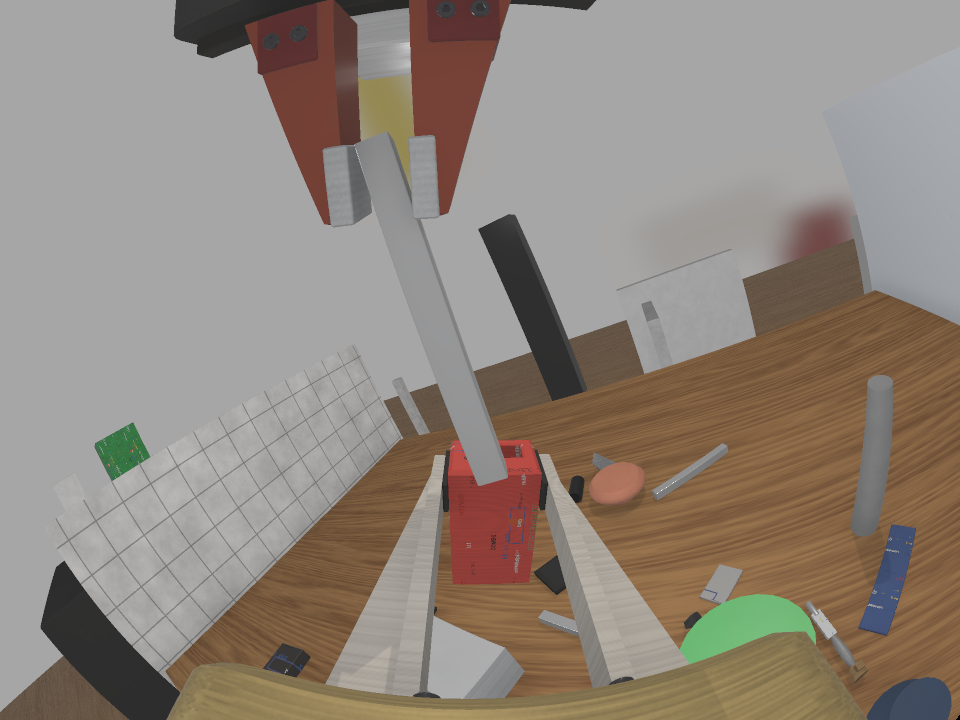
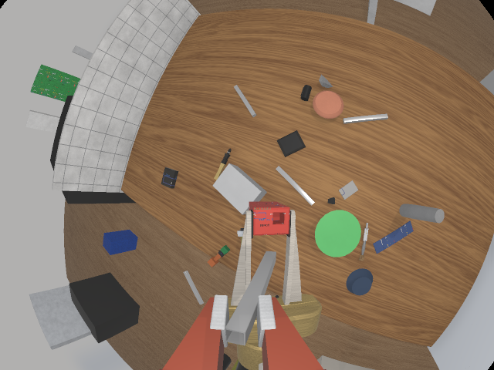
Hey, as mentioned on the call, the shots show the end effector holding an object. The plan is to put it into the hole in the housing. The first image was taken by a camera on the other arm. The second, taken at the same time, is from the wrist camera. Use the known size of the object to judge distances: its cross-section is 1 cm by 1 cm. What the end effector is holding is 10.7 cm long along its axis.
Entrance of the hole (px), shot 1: (508, 450)
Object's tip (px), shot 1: (492, 473)
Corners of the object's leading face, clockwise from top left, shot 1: (477, 469), (505, 461), (508, 477), (477, 486)
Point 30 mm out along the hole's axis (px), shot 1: (511, 383)
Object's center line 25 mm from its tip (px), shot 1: (467, 407)
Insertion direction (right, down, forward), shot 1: [-0.01, 0.97, 0.24]
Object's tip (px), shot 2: (270, 256)
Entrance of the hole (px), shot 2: (278, 218)
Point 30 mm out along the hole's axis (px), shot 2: (287, 225)
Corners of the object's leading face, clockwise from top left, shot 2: (265, 251), (276, 251), (275, 261), (265, 260)
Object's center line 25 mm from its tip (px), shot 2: (266, 267)
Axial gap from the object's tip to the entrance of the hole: 11 mm
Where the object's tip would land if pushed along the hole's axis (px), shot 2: (269, 252)
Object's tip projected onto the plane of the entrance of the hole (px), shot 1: (491, 499)
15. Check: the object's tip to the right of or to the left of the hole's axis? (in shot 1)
Left
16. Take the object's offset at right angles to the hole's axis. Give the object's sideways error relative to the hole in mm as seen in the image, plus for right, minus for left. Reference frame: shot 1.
-6 mm
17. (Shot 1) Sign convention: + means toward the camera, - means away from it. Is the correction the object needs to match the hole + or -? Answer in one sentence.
The correction is -.
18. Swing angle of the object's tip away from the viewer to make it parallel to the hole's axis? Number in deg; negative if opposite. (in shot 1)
-2
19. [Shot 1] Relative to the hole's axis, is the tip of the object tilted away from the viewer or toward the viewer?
Away
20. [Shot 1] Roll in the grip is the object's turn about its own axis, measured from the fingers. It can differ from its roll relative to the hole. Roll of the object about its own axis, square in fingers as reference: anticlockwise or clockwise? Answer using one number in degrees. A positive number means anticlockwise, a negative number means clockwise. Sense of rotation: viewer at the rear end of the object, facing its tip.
0
